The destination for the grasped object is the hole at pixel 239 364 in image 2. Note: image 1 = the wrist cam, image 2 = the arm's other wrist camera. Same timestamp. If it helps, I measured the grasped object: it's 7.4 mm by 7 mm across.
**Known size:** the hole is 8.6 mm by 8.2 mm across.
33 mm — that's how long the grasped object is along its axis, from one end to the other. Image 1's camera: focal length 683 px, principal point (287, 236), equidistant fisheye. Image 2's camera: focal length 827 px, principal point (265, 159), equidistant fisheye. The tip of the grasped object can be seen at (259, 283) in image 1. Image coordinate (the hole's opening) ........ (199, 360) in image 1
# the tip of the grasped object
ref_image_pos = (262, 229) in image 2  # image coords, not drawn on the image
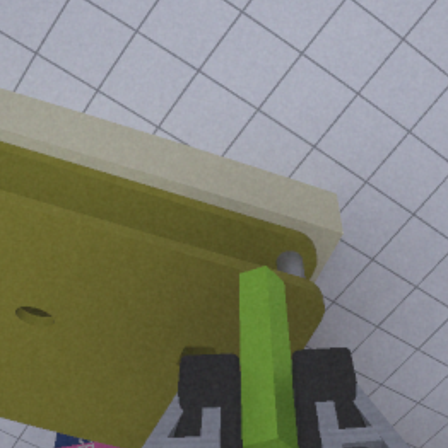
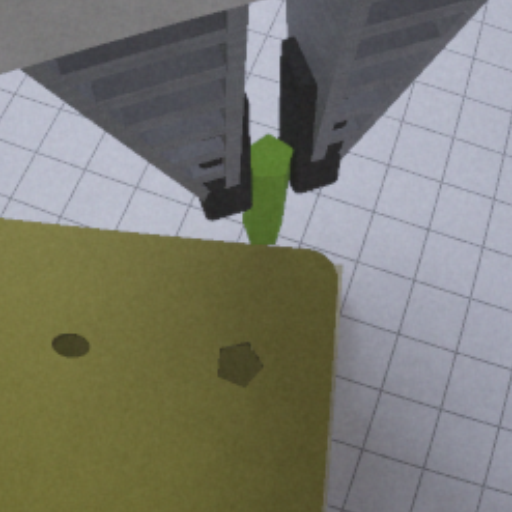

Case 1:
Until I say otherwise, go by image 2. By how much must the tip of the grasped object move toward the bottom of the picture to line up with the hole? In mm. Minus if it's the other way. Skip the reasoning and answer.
25
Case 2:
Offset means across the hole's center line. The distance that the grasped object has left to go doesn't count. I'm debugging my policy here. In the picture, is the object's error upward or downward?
Upward
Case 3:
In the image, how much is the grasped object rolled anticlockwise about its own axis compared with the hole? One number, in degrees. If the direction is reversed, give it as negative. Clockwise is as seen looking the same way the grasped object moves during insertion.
24
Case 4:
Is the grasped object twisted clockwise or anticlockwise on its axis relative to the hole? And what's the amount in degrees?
24° anticlockwise
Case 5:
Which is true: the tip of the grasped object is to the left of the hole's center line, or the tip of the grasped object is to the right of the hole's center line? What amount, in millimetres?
4 mm right
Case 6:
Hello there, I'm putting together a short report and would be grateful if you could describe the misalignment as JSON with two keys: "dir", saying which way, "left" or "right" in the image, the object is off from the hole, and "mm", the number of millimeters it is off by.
{"dir": "right", "mm": 4}
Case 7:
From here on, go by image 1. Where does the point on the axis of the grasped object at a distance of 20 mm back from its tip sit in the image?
(264, 379)
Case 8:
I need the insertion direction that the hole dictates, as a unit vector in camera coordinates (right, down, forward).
[-0.06, -0.61, 0.79]
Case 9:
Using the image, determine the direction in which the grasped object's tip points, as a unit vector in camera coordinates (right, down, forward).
[-0.06, -0.61, 0.79]
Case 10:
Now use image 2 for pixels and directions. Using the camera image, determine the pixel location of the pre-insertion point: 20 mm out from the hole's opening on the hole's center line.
(239, 342)
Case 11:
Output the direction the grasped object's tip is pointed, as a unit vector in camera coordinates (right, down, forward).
[-0.03, 0.41, 0.91]
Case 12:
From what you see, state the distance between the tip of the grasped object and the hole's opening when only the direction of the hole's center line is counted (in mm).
4
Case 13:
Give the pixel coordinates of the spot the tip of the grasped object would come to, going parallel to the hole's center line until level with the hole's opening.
(262, 236)
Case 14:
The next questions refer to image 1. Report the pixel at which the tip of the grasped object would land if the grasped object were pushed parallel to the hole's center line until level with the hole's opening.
(258, 266)
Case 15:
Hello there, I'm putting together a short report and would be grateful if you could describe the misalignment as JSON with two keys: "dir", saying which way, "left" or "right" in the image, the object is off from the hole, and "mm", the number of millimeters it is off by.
{"dir": "right", "mm": 10}
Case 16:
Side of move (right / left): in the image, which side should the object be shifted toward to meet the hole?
Left
